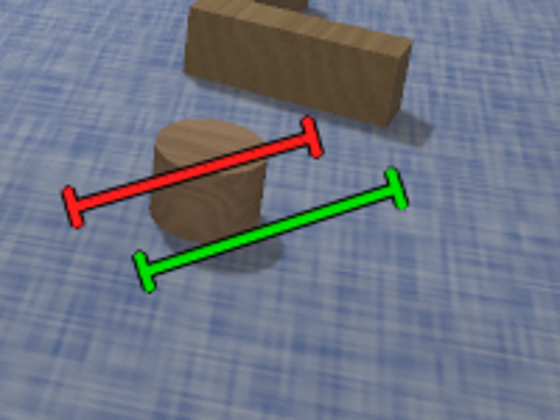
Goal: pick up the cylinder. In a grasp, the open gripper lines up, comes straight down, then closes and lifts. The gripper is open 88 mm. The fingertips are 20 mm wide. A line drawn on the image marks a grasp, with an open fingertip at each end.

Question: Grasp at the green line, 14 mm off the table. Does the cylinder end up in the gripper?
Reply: No
